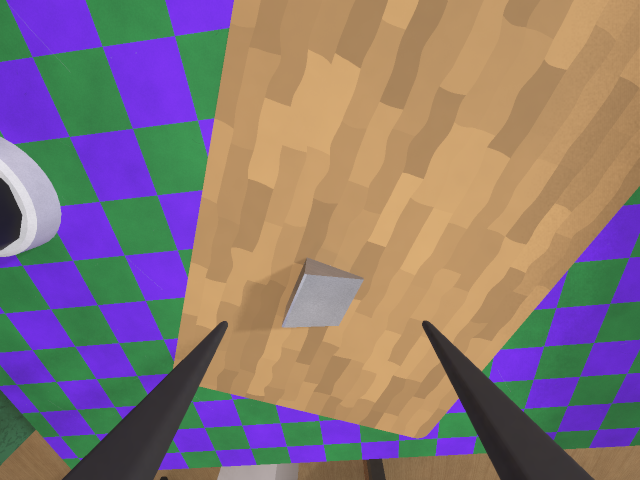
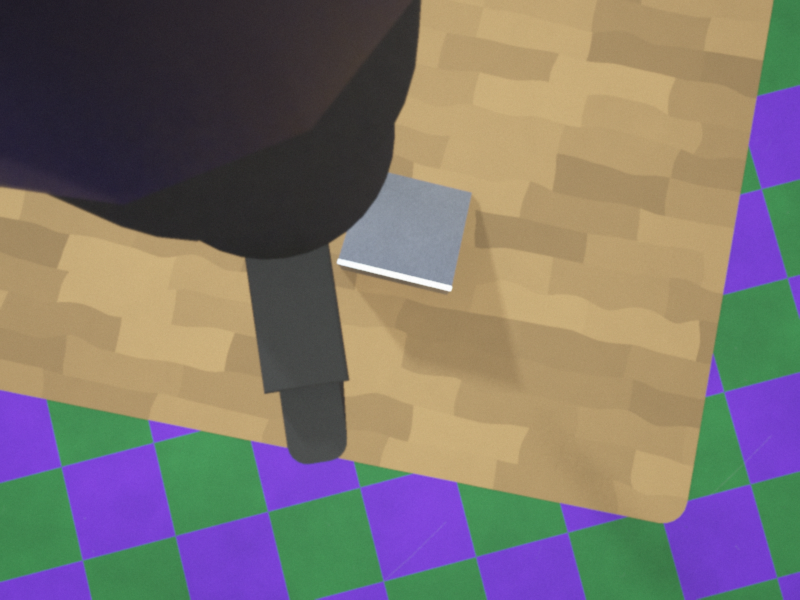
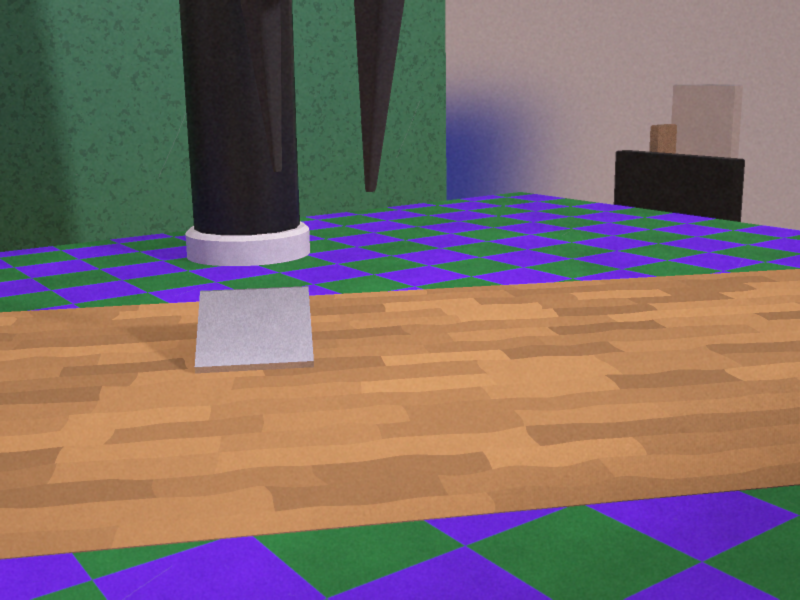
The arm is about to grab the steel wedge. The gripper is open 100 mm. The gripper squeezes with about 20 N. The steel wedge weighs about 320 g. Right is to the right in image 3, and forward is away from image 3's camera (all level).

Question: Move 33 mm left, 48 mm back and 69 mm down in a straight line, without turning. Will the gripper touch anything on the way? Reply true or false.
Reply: true
